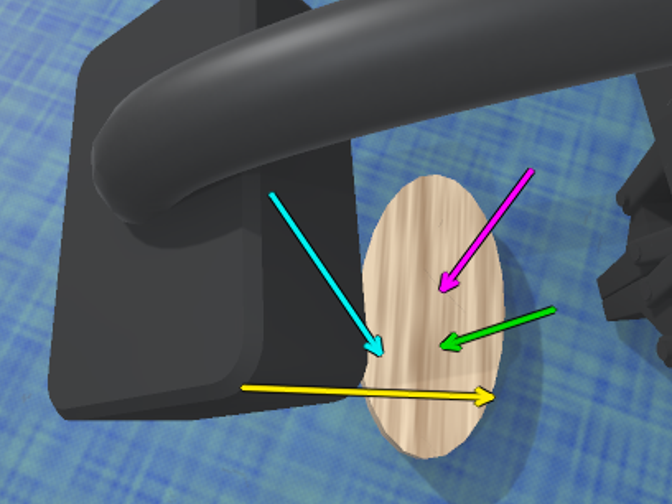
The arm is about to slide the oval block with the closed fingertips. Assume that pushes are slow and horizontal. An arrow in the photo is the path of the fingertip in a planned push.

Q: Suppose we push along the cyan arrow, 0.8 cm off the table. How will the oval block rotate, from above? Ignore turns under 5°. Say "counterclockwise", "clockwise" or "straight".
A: counterclockwise
